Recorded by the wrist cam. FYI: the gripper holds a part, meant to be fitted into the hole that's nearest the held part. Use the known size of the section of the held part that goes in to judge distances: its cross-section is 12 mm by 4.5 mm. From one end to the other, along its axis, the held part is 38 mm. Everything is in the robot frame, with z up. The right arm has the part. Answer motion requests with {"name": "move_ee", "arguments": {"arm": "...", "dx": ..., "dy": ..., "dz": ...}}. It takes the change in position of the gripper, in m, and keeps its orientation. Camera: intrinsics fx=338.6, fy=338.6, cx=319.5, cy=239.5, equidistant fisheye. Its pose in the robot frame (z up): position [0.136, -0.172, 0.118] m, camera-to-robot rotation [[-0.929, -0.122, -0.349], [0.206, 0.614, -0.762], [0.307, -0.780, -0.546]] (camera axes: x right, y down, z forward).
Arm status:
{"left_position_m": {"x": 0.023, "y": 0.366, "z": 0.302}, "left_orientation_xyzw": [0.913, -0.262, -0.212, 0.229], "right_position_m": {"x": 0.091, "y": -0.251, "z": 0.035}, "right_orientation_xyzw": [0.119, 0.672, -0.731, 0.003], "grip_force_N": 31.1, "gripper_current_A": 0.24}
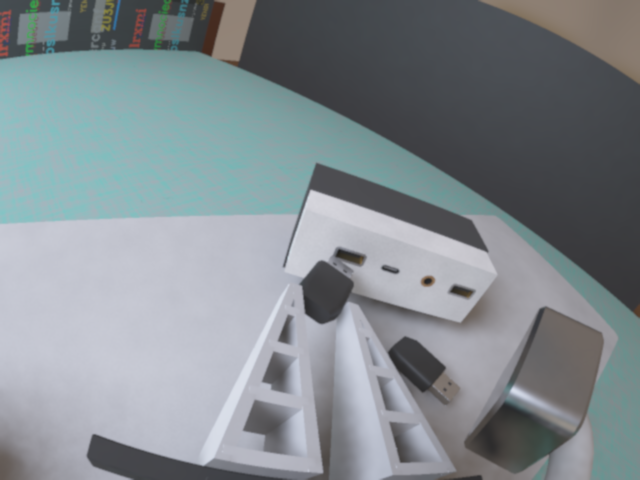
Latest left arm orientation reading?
[0.913, -0.262, -0.212, 0.229]
